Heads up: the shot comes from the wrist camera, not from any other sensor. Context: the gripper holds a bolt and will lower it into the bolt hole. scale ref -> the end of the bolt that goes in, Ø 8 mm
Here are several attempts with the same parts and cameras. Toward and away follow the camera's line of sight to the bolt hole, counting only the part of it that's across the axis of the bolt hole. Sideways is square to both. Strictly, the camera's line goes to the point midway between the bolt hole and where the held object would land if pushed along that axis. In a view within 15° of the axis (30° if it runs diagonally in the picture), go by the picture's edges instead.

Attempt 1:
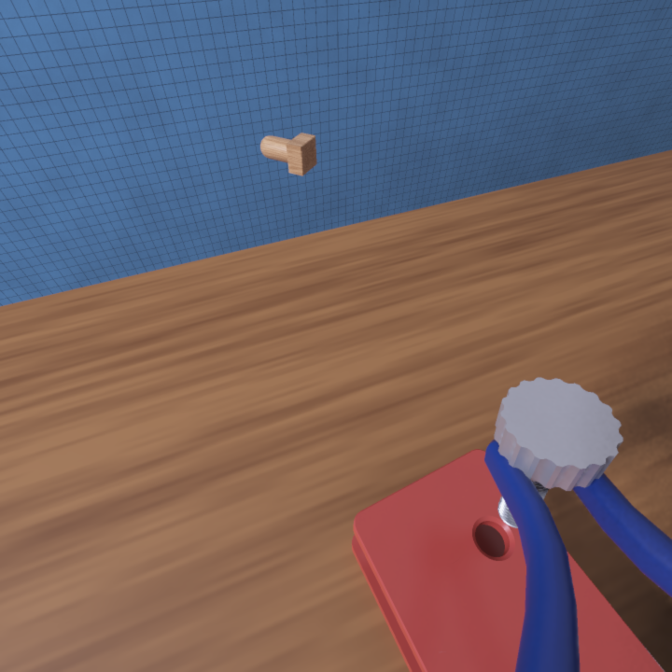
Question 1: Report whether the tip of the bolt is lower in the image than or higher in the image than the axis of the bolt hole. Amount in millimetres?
higher, 2.1 mm
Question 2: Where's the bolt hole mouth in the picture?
(493, 537)
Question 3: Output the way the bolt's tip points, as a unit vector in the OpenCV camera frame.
[0.14, 0.72, 0.68]
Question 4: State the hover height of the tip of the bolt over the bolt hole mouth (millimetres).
16.0 mm

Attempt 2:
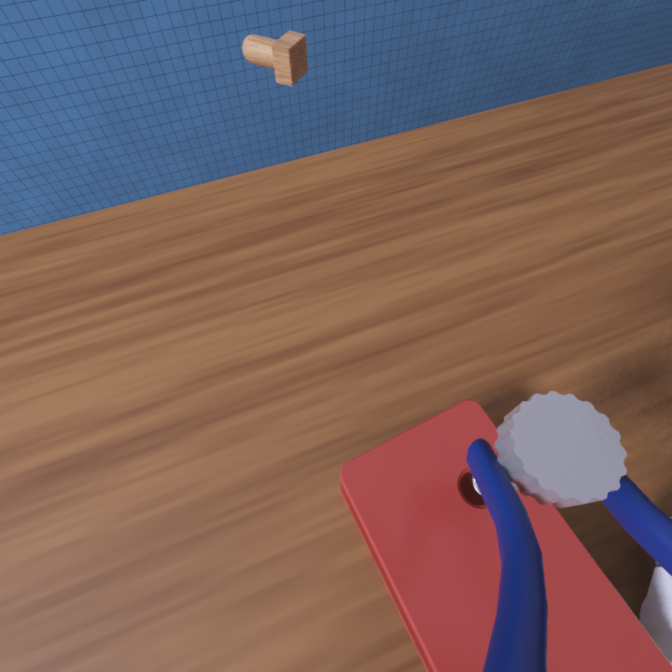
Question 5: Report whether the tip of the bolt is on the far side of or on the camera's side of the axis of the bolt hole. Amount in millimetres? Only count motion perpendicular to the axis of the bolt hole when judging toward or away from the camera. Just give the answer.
0.0 mm
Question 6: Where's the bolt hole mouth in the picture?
(477, 486)
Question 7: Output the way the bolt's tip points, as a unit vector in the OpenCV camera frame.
[0.02, 0.49, 0.87]
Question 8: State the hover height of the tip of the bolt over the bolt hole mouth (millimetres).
7.5 mm
